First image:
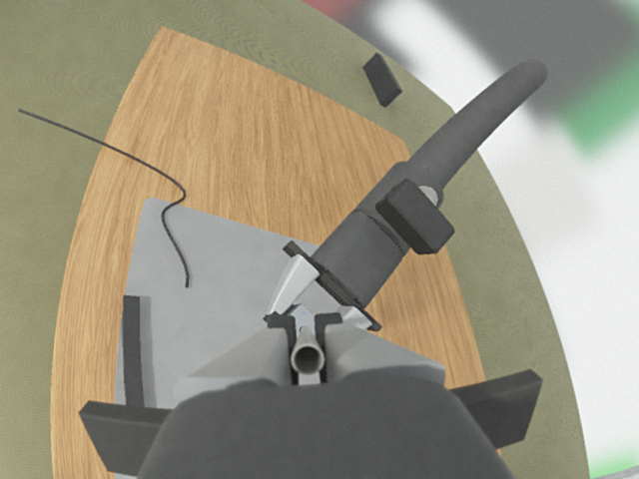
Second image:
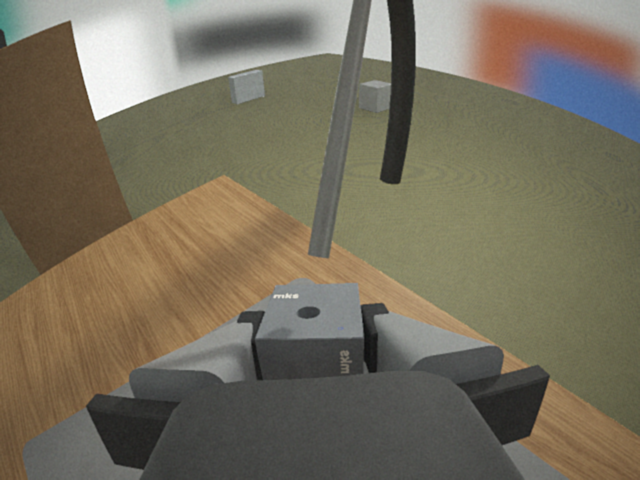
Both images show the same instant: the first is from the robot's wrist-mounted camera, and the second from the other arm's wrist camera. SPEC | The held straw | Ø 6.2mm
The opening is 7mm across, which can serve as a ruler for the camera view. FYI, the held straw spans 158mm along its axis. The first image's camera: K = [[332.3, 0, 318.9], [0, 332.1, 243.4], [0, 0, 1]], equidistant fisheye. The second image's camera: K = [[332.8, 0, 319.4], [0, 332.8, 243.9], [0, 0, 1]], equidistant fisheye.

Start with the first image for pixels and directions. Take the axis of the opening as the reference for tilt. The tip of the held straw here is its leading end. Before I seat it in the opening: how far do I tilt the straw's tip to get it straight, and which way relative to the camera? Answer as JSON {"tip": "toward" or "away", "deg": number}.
{"tip": "toward", "deg": 21}
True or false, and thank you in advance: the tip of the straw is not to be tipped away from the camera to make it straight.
True
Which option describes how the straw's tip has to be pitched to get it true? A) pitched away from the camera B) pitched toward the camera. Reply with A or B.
B
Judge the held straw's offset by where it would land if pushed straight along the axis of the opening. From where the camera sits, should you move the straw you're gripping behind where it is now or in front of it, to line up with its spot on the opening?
Behind
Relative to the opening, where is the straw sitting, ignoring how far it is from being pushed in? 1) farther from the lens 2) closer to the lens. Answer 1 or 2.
2
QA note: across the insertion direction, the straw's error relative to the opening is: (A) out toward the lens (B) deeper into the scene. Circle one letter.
A
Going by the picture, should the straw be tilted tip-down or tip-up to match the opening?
tip-down
